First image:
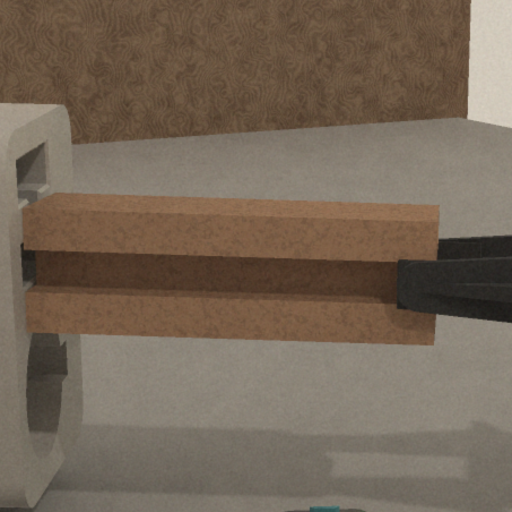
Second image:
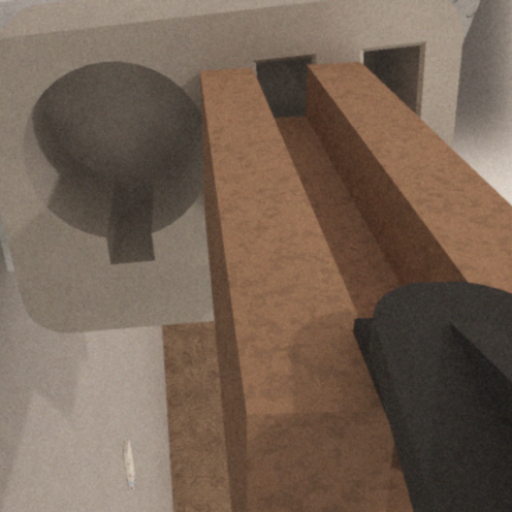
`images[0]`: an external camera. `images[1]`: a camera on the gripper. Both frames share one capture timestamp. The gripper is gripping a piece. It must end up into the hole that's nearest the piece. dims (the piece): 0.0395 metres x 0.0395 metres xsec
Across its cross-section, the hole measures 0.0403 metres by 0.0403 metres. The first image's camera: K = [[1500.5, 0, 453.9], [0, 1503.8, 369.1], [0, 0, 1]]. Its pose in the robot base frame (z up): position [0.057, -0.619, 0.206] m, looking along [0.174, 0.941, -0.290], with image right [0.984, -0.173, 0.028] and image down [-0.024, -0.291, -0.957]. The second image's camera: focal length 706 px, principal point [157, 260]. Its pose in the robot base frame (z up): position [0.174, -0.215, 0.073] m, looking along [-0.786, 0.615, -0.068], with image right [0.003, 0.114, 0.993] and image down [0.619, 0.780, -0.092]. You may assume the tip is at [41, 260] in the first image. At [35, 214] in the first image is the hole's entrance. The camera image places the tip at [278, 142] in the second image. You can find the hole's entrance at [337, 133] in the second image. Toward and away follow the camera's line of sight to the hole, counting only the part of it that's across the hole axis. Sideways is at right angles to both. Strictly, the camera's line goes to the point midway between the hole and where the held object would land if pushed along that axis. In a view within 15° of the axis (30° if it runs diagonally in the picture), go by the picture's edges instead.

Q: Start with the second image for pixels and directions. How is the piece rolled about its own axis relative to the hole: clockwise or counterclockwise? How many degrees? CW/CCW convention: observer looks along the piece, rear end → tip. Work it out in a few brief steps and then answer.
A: Across its tip, its midline runs from [202, 146] to [354, 138]
Matched to the hole, that would run from [202, 150] to [355, 135]
So it's rolled about 3° clockwise
=> 3° clockwise
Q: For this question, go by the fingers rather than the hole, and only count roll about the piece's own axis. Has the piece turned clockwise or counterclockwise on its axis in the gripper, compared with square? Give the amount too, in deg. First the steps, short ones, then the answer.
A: Across its tip, its midline runs from [202, 146] to [354, 138]
Square in the fingers, that would run from [202, 145] to [354, 139]
So it's rolled about 1° counterclockwise
=> 1° counterclockwise
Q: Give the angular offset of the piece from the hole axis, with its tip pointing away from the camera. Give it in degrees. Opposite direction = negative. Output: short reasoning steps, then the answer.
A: If it were straight, the piece would be seen about 22° from end-on
It's seen about 20° from end-on
Its rear end leans 22 - 20 = 2° toward the camera, so its tip points away from the camera
=> 2
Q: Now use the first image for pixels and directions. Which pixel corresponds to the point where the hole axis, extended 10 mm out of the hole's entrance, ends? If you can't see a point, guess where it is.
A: [67, 214]
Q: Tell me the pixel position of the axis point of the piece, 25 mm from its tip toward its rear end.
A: [117, 262]
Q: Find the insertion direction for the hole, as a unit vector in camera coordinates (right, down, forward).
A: [-1.00, -0.02, -0.03]
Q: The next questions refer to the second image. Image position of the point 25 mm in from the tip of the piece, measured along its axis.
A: [292, 177]
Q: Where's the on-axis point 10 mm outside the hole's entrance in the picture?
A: [345, 146]
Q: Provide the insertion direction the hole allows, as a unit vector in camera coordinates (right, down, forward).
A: [0.01, -0.50, 0.87]
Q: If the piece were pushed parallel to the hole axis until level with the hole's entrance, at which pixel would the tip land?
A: [277, 141]
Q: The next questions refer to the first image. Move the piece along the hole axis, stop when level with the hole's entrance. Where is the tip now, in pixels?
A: [38, 260]
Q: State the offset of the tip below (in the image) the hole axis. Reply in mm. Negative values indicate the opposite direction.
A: 15.0
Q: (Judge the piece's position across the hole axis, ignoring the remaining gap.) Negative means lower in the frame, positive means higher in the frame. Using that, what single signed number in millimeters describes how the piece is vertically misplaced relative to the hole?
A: -15.0 mm
